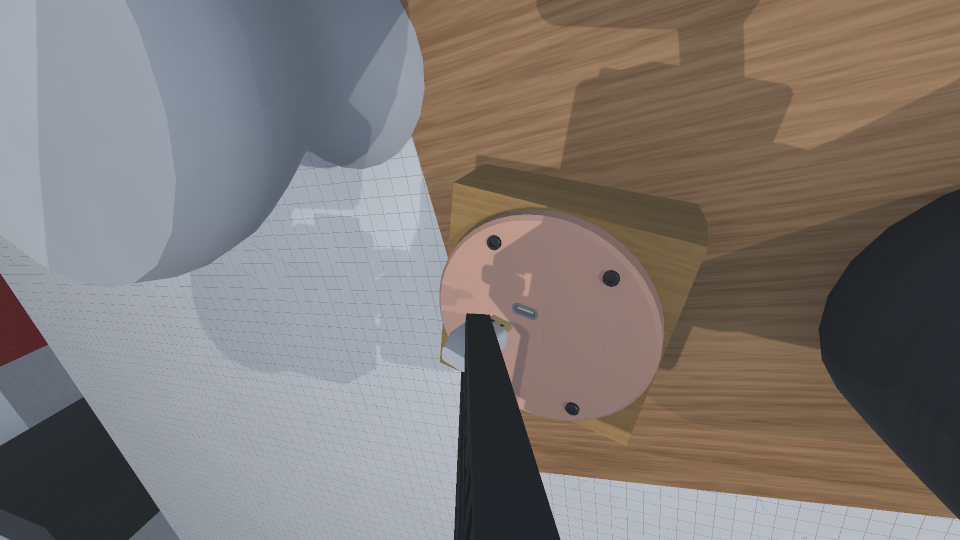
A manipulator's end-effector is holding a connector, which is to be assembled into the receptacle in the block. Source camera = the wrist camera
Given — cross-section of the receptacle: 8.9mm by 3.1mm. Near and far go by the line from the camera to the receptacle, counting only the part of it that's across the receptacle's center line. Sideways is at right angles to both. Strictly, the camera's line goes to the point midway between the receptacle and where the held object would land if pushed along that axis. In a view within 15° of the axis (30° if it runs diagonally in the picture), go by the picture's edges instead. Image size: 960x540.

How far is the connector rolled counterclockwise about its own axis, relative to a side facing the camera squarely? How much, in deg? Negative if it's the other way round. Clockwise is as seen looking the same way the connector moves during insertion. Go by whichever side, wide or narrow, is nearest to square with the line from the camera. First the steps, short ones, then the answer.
Across its tip, its midline runs from (492, 316) to (512, 326)
Square to the camera, that would run from (494, 311) to (510, 331)
So it's rolled about 34° counterclockwise
Answer: 34

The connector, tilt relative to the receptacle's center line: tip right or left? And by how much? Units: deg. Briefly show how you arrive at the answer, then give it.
Tip at (502, 321)
20 mm back along its center line: (464, 350)
If it were straight, that would be at (474, 355)
The difference has a component of 9.9 px left
At about 3.47 px/mm, that's 9.9 / 3.47 = 2.9 mm
Its rear end leans asin(2.9 / 20) = 8° that way, so its tip points right
Answer: Right, 8°

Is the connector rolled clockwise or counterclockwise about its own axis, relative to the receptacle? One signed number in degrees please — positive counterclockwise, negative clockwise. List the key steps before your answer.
Across its tip, its midline runs from (492, 316) to (512, 326)
Matched to the receptacle, that would run from (492, 316) to (512, 326)
So it's rolled about 0°
Answer: 0

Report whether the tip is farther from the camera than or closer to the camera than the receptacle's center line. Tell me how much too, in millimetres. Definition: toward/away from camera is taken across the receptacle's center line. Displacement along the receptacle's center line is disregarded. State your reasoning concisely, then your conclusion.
Tip at (502, 321), receptacle at (524, 311)
Gap along the axis ≈ 22.8 mm
Pushed straight in, it lands at (527, 292)
Its miss has a component of 16.2 px closer to the camera
Scale that way ≈ 2.17 px/mm
Offset = 16.2 / 2.17 = 7.5 mm
Answer: Closer, 7.5 mm

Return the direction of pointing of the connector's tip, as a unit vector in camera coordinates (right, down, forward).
[0.59, -0.33, 0.74]

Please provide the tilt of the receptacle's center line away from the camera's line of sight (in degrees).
36°
